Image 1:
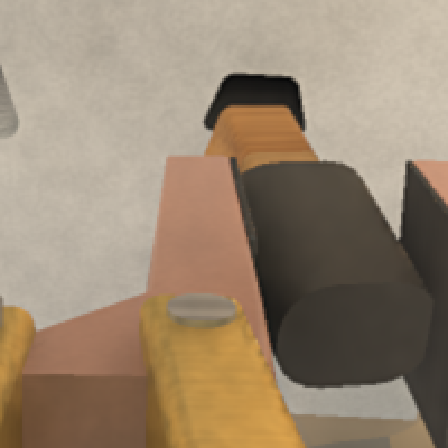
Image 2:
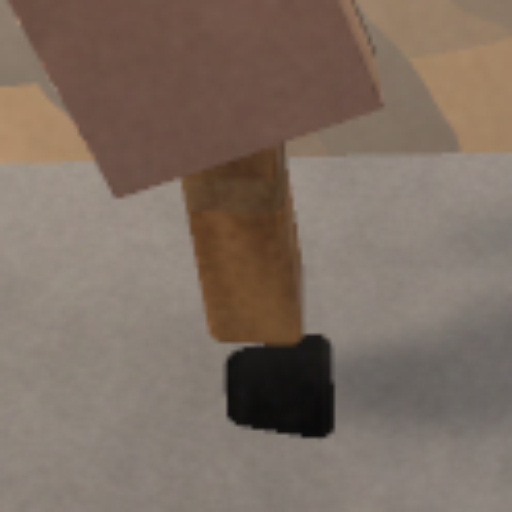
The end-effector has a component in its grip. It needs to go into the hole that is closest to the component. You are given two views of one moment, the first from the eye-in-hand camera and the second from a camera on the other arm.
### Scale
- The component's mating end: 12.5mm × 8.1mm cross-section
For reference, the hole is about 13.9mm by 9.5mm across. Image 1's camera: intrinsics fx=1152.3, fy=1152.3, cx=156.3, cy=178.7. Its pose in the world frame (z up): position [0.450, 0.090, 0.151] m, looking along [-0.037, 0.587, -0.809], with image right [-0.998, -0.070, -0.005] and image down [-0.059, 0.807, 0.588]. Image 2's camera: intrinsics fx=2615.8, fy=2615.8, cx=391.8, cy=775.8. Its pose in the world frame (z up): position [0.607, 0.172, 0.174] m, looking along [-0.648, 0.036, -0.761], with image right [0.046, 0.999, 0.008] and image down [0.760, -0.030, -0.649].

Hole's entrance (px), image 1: [257, 104]
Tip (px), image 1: [252, 133]
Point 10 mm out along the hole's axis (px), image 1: [262, 147]
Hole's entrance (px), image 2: [279, 386]
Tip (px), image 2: [257, 312]
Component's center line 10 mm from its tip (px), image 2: [239, 206]
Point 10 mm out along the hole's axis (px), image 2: [276, 296]
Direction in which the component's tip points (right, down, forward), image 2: [0.11, 0.76, 0.64]
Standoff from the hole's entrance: 0.96 cm
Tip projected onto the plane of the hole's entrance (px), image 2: [261, 398]
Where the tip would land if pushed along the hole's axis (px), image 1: [247, 93]

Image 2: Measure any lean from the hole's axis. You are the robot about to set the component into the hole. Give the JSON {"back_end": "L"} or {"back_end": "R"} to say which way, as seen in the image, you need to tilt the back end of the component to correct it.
{"back_end": "R"}

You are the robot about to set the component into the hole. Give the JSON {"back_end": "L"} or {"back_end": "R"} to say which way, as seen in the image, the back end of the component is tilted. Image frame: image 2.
{"back_end": "L"}

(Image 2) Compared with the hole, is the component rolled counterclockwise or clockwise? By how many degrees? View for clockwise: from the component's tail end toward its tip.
0°

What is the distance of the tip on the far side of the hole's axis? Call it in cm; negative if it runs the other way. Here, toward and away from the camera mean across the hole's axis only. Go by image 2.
-0.15

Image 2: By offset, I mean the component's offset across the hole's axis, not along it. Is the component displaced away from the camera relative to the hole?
No

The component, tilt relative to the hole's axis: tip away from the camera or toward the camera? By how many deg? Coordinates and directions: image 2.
10° toward

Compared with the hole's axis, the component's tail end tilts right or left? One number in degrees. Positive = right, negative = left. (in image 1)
11

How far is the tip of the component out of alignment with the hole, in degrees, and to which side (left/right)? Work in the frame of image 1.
11 degrees, left
